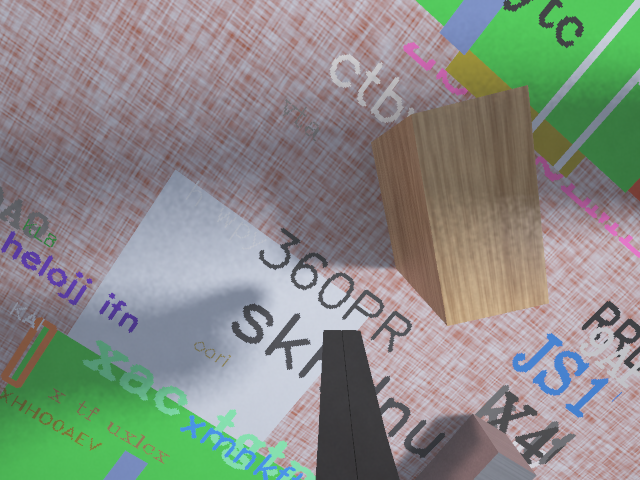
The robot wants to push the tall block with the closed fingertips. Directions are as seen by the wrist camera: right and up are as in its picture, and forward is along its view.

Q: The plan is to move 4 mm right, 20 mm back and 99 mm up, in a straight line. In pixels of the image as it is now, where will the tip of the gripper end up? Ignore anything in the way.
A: (357, 42)

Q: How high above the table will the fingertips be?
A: 45 mm

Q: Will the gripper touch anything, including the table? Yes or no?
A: No
